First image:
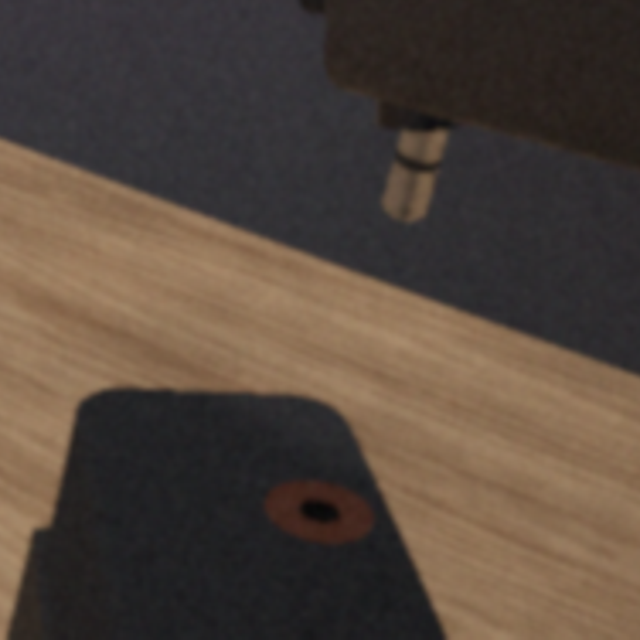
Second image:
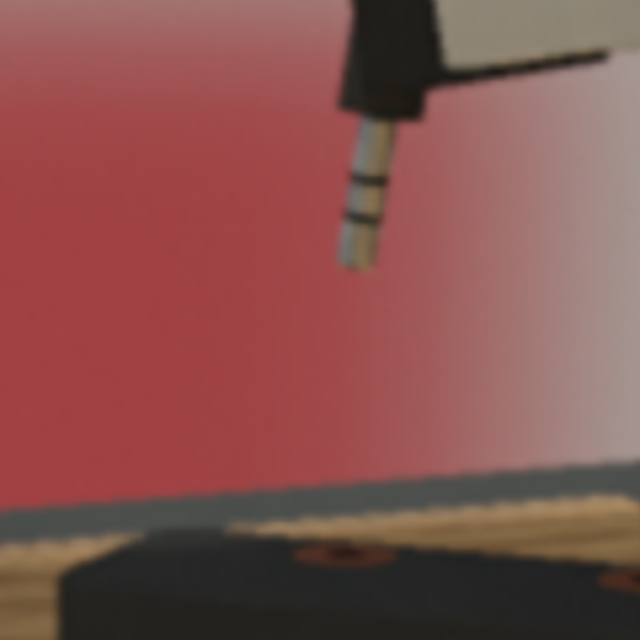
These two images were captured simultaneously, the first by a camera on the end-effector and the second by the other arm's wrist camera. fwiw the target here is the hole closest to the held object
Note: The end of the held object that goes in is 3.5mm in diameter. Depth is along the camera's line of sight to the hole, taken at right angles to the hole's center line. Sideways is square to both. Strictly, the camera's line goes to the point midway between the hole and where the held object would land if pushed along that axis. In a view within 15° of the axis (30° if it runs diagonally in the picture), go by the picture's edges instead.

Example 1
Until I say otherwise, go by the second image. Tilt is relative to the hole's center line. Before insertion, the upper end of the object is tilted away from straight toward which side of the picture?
Right
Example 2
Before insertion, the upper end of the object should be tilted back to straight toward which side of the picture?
Left
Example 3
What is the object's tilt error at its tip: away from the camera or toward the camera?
The tip is off by 2° away from the camera.
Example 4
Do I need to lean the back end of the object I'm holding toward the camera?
No.
